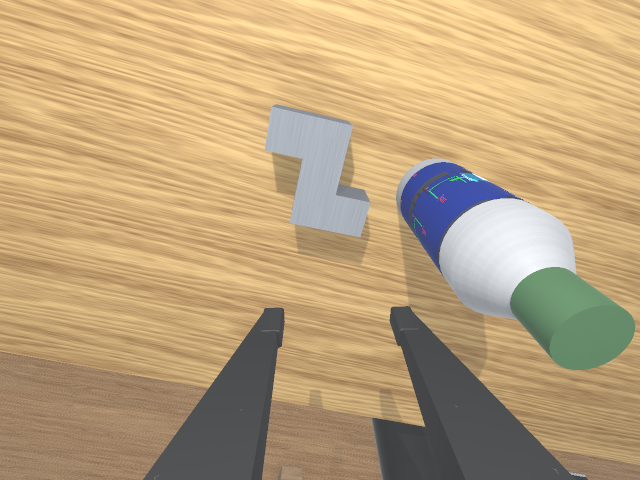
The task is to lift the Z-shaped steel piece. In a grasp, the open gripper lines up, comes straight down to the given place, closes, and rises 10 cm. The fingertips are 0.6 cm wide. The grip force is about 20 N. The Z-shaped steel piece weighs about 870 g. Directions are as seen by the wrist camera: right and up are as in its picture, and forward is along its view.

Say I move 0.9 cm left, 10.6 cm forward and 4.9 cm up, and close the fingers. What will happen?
A finger hits the Z-shaped steel piece on the way in.

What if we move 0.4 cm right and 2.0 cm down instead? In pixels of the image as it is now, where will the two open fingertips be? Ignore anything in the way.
(294, 358) and (399, 357)

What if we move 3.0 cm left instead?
(220, 315) and (326, 314)

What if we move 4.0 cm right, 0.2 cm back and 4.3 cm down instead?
(372, 410) and (478, 408)
